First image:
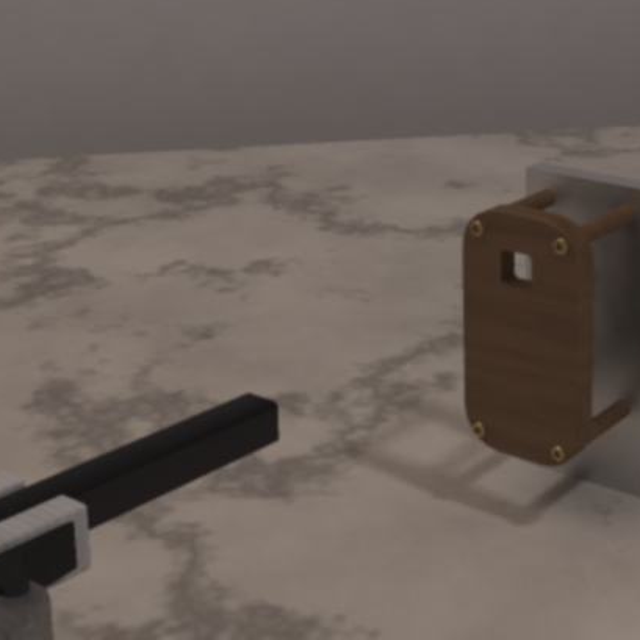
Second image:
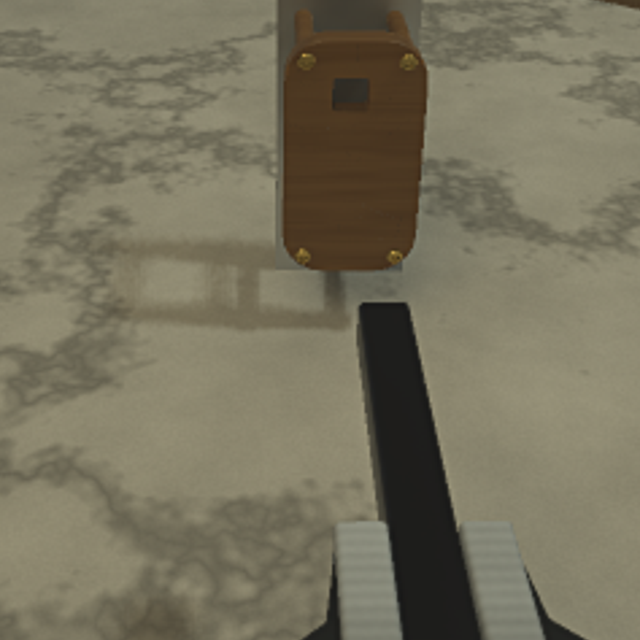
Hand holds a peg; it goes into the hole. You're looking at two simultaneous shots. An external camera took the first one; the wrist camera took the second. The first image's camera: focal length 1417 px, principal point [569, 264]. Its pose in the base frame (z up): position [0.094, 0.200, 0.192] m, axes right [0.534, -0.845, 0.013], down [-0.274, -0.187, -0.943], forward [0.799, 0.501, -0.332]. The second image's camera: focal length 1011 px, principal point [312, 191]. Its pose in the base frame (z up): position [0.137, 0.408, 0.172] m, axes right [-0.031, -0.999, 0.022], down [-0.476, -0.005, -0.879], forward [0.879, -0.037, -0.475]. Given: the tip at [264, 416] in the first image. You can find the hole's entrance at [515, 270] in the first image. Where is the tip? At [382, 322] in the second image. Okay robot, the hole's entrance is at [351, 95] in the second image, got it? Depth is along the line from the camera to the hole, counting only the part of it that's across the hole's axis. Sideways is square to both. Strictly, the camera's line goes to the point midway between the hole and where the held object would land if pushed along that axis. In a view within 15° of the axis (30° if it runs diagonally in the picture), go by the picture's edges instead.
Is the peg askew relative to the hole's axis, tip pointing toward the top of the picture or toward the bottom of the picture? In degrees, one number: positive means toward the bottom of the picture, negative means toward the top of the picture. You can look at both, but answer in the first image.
2.2
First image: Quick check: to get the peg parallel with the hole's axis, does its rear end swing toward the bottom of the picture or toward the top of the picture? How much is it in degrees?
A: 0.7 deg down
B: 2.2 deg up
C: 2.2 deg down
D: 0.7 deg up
C
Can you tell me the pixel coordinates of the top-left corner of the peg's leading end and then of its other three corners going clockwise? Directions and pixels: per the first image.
[249, 393], [278, 402], [279, 439], [250, 429]
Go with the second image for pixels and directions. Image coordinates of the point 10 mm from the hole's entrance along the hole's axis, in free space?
[353, 111]
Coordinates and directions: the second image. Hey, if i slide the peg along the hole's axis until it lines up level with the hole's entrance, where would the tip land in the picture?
[349, 113]
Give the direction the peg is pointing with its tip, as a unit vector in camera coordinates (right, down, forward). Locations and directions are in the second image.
[-0.03, -0.44, 0.90]
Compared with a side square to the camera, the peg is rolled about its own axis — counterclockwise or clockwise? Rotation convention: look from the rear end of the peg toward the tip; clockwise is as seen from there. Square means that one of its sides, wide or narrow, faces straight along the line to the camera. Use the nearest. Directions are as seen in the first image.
Clockwise
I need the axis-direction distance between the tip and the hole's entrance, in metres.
0.0894
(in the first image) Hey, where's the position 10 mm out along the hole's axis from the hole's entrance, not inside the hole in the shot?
[492, 281]
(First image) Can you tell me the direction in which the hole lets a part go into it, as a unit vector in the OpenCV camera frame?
[0.53, -0.27, 0.80]
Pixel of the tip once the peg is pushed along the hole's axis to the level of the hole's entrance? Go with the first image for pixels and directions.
[515, 288]
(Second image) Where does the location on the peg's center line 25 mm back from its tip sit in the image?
[397, 413]
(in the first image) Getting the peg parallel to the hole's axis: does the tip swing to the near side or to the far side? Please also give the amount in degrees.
1.3 deg to the near side
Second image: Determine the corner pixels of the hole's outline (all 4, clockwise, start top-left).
[333, 77], [370, 78], [368, 112], [332, 112]
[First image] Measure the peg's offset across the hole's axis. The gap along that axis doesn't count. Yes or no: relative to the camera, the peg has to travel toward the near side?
Yes
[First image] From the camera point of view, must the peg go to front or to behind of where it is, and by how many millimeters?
To front, 2.8 mm
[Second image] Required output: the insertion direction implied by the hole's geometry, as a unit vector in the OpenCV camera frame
[-0.03, -0.48, 0.88]
